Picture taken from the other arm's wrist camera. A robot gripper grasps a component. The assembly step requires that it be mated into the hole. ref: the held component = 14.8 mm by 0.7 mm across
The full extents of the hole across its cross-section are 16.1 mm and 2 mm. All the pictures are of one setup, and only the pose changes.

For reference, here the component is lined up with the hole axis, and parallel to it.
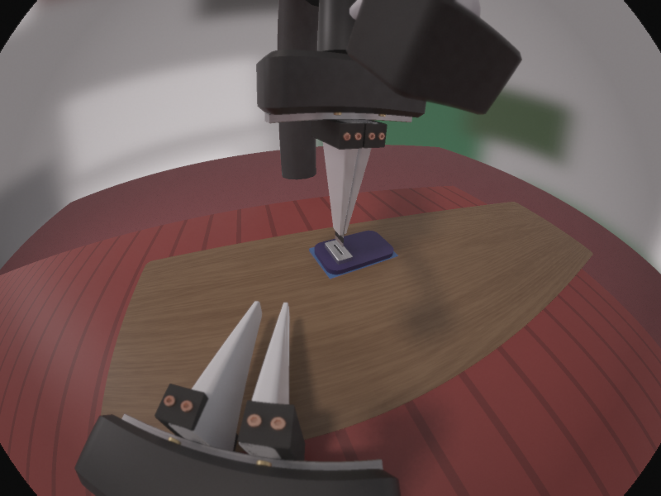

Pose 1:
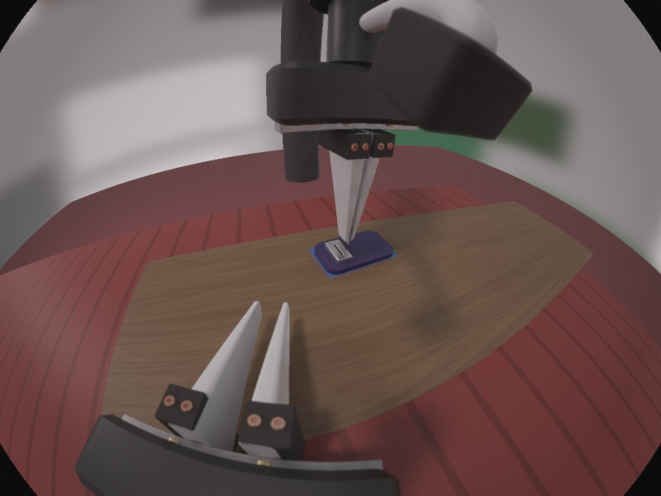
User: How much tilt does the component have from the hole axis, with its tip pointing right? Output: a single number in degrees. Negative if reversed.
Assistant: -10.7
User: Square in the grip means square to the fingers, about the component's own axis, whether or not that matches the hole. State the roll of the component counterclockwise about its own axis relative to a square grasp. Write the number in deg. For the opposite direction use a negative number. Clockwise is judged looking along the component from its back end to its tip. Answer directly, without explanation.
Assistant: -0.5
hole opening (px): (338, 249)

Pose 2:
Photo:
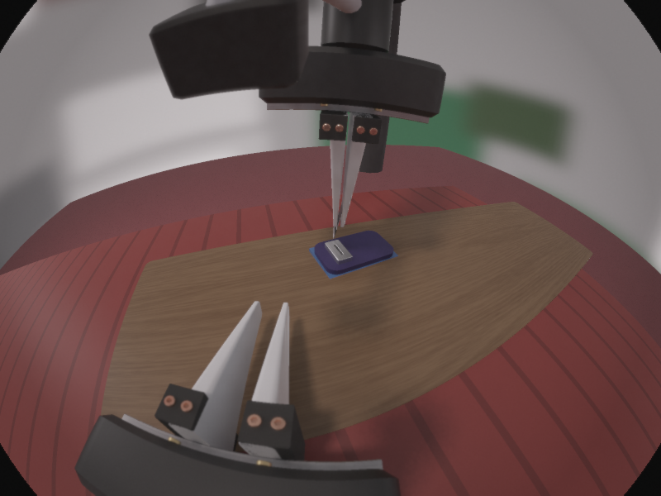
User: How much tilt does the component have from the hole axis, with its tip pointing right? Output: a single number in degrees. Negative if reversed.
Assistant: -12.1
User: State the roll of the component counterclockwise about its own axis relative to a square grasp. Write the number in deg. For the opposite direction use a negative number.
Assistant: -0.2
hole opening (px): (338, 249)

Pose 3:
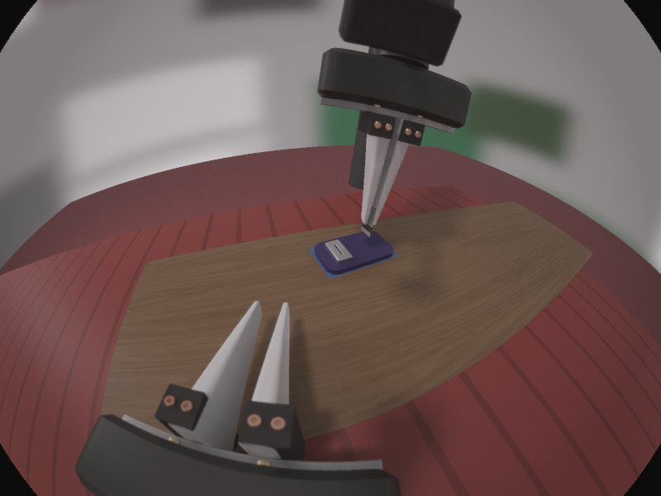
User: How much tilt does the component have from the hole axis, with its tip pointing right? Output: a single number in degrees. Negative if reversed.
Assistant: -5.1
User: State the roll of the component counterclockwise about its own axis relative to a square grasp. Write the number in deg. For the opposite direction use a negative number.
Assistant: 23.0
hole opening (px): (338, 249)

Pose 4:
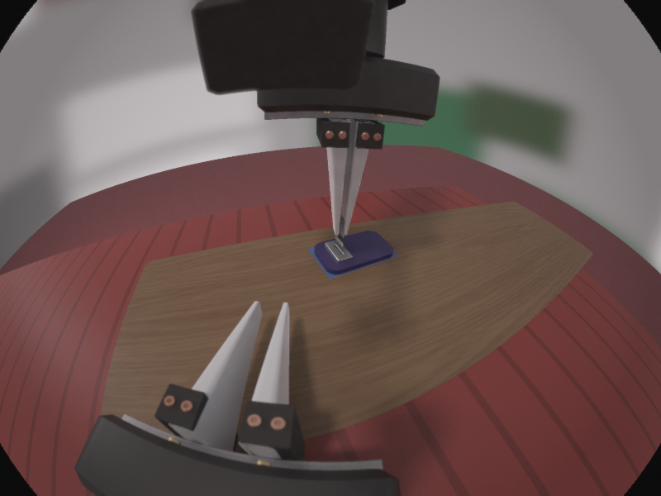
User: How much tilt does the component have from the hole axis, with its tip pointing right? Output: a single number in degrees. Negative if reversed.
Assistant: 0.1
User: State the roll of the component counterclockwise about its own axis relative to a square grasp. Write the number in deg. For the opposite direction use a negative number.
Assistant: 18.9
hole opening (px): (338, 249)

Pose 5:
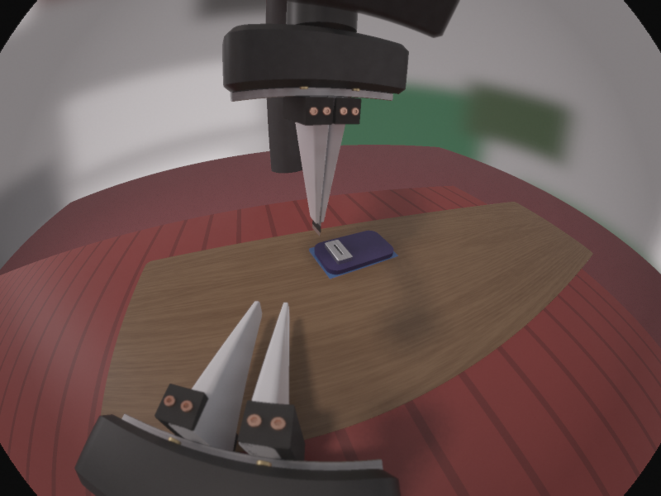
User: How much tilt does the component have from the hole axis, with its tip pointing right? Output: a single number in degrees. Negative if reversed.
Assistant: -0.8
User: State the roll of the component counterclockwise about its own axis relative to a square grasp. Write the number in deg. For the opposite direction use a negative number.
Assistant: 1.7
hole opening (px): (338, 249)

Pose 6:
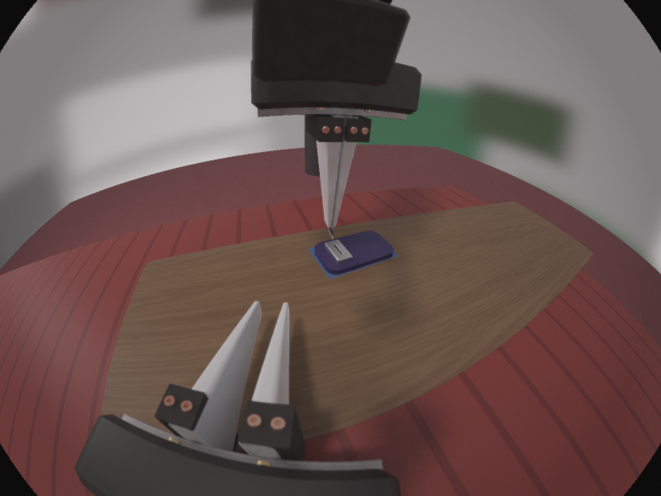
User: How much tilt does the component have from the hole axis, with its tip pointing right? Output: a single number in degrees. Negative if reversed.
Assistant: 2.3
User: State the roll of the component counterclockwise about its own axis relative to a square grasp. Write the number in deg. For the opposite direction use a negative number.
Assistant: 0.0
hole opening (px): (338, 249)

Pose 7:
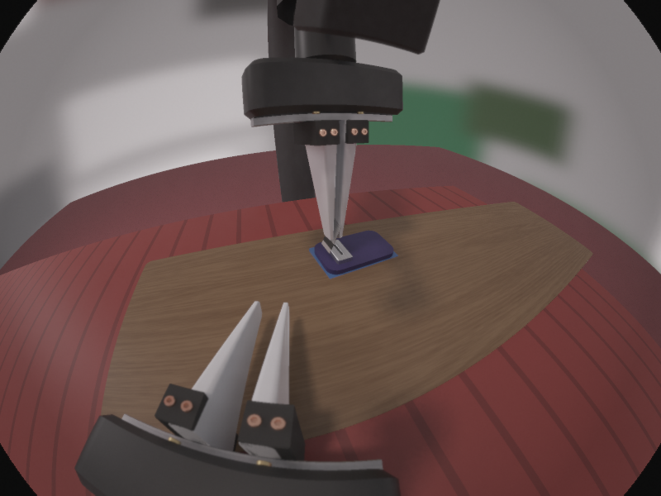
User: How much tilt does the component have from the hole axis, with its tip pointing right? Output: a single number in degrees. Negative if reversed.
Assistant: -18.6
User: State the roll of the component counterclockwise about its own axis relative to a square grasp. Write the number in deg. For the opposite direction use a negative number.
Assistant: 2.9
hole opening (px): (338, 249)
